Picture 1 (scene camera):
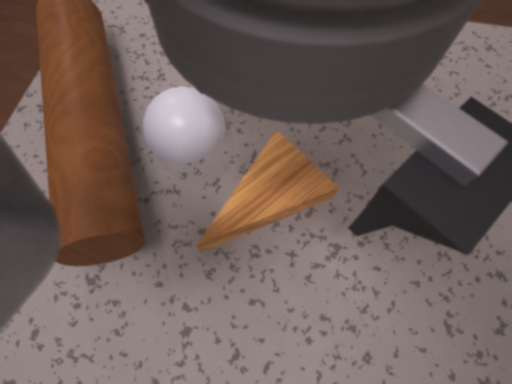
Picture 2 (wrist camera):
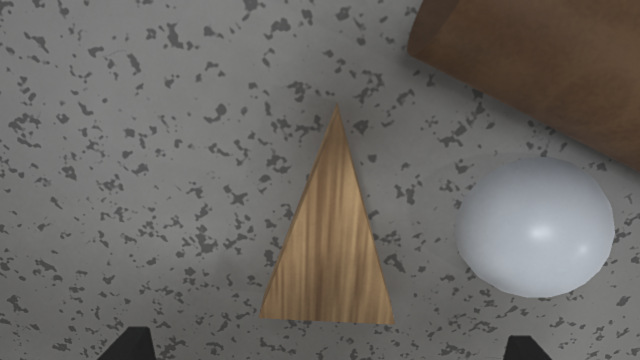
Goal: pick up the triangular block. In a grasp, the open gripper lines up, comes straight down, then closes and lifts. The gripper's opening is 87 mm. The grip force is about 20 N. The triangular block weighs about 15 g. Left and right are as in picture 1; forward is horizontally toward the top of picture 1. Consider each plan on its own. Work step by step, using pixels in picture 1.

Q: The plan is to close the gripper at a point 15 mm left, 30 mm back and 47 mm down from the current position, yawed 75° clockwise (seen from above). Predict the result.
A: Open fingertips: [194, 321] and [285, 180]
Their height above the table: 5 mm
Way in: a finger hits the triangular block at [299, 173].
Answer: A finger hits the triangular block on the way in.

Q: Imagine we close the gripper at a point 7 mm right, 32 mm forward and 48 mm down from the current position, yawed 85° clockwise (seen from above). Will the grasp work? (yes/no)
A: Open fingertips: [232, 193] and [325, 102]
Their height above the table: 3 mm
Way in: a finger hits the triangular block at [231, 194].
Answer: no

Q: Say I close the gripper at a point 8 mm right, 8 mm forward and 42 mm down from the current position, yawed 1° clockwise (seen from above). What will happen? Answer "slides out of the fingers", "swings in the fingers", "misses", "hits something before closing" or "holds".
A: Open fingertips: [236, 127] and [346, 233]
Their height above the table: 9 mm
Way in: clear.
The fingers overlap it by 4 mm from their tips.
Width at the pads: 43 mm
Once gripped, the pads press on it about 20° from head-on.
Weight: about 15 g
Center of mass: [272, 189], 11 mm horizontally from the middle of where it's gripped
The pads can hold that.
Answer: holds
